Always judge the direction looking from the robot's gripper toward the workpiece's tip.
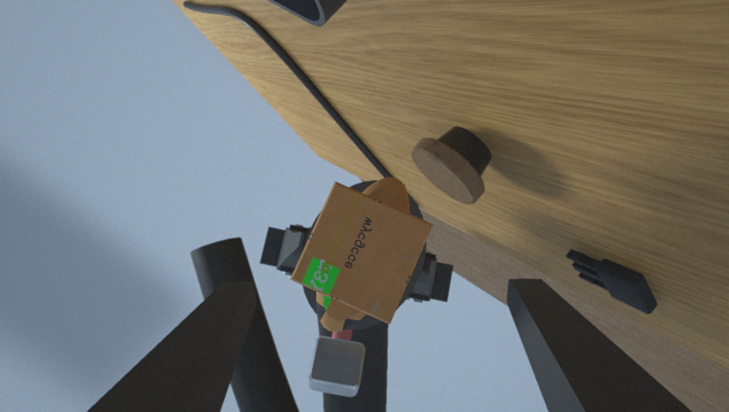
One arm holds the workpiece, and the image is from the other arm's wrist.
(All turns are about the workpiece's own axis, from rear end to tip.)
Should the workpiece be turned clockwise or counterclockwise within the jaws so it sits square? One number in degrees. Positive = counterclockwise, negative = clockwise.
-12

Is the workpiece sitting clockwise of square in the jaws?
No
